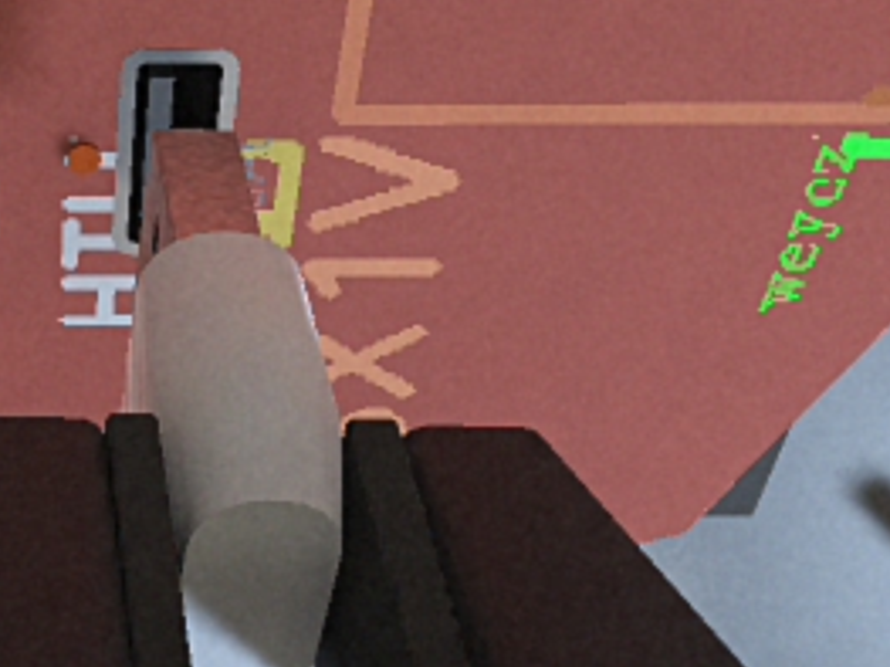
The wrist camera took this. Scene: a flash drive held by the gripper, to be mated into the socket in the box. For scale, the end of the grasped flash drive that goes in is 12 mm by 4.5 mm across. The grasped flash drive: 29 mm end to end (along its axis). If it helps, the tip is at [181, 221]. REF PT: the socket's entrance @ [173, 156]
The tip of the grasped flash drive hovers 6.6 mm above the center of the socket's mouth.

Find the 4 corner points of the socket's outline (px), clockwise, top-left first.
[137, 62], [224, 62], [206, 242], [126, 242]
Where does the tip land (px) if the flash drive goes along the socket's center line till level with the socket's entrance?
[172, 156]
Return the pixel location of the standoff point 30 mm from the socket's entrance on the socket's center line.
[223, 520]
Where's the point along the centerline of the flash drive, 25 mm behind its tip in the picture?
[239, 537]
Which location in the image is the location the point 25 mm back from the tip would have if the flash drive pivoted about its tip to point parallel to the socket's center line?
[226, 546]
